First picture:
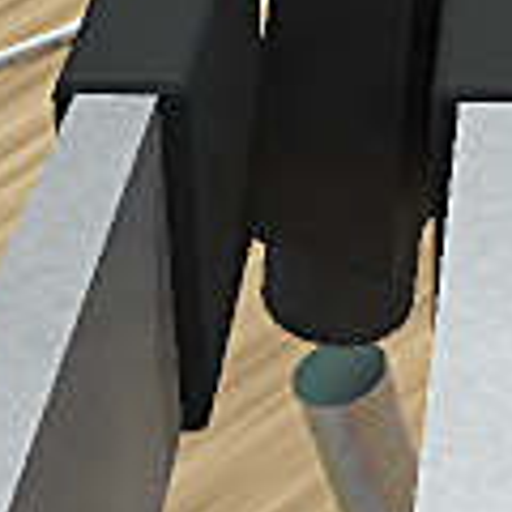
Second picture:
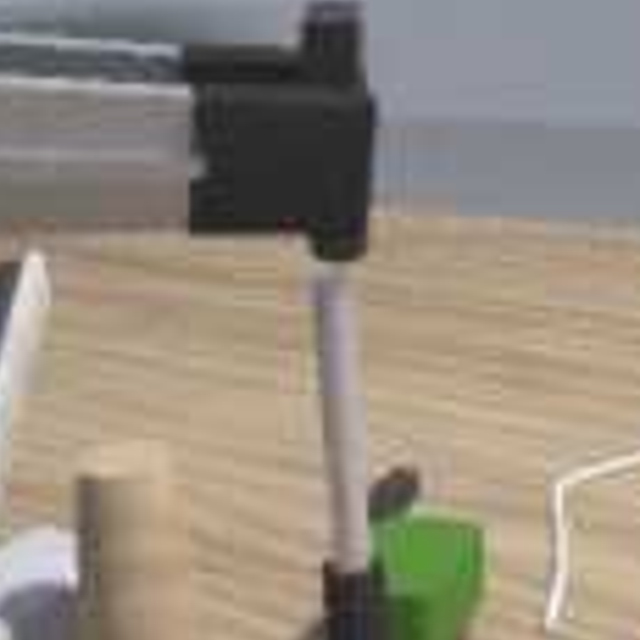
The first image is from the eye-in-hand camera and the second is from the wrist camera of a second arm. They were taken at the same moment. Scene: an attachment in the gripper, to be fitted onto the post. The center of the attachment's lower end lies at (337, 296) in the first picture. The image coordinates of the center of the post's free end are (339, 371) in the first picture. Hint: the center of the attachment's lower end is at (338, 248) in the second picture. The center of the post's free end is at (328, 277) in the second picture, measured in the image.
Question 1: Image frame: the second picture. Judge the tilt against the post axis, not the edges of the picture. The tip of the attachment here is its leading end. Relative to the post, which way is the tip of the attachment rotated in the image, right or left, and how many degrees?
Left, 2.4 degrees
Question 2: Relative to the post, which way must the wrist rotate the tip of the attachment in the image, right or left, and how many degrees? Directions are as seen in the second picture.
Right, 2.4 degrees
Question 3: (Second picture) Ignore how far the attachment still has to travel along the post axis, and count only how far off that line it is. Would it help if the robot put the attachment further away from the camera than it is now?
Yes
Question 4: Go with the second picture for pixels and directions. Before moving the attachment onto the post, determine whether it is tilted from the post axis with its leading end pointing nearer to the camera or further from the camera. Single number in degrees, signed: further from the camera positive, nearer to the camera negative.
19.2
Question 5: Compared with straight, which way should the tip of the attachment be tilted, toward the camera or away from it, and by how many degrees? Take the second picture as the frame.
Toward the camera, 19.2°
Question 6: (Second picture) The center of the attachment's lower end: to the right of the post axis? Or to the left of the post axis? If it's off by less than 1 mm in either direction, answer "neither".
right
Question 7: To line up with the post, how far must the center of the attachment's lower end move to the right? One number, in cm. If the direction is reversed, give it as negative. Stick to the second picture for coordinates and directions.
-0.2
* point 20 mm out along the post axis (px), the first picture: (268, 177)
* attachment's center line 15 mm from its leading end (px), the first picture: (352, 147)
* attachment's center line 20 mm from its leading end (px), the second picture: (336, 157)
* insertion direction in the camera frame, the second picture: [0.07, 0.96, 0.27]
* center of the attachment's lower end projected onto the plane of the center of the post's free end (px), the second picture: (341, 277)
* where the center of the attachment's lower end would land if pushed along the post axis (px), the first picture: (356, 350)
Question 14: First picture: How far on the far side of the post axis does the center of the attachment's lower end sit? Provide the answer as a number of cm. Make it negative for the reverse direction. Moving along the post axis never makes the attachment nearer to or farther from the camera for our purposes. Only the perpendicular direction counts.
0.2
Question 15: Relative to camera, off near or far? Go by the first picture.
Far
